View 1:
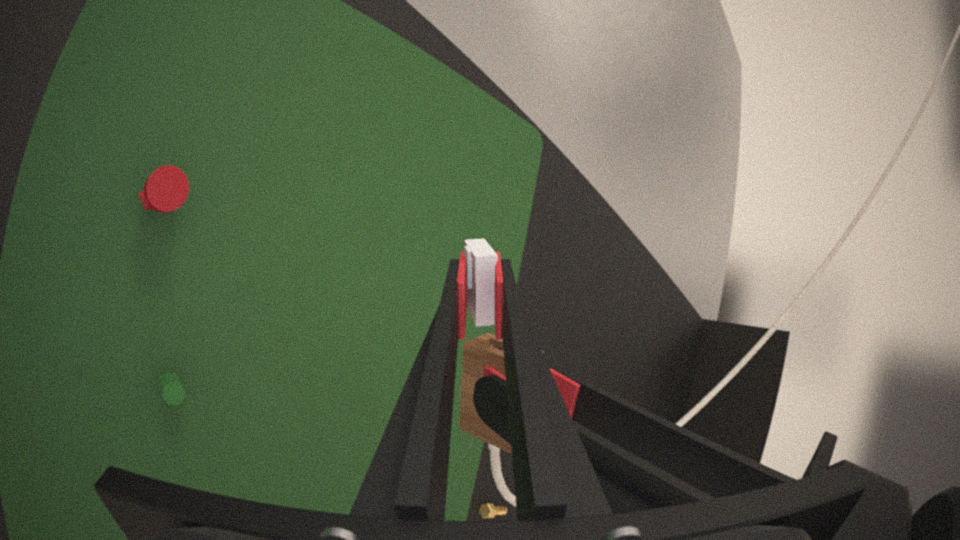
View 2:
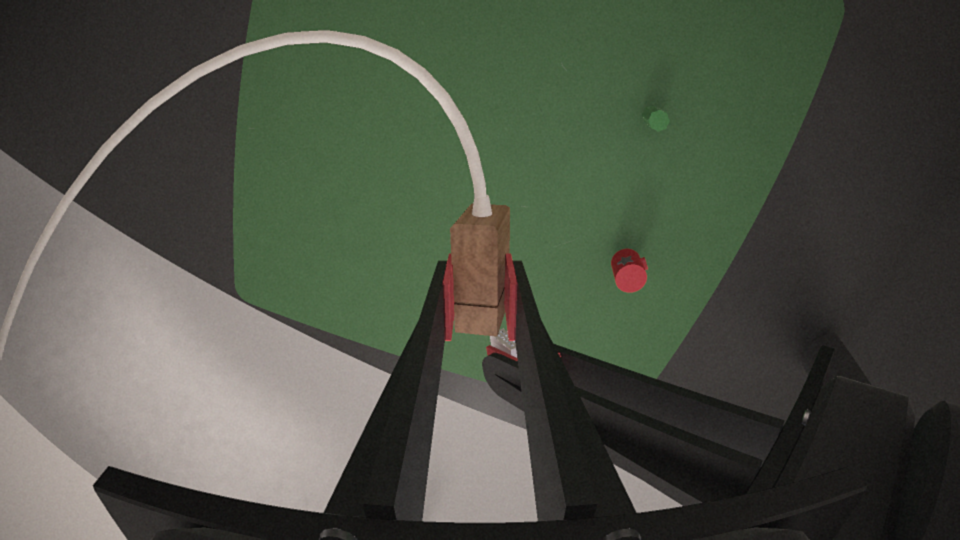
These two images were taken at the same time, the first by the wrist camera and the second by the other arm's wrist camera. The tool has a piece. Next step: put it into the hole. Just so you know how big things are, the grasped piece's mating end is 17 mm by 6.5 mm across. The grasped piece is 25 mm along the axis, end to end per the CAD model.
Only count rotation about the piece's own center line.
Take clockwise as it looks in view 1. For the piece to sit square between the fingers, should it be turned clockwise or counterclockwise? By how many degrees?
12.4° clockwise
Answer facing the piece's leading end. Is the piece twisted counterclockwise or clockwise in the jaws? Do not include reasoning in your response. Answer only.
Clockwise
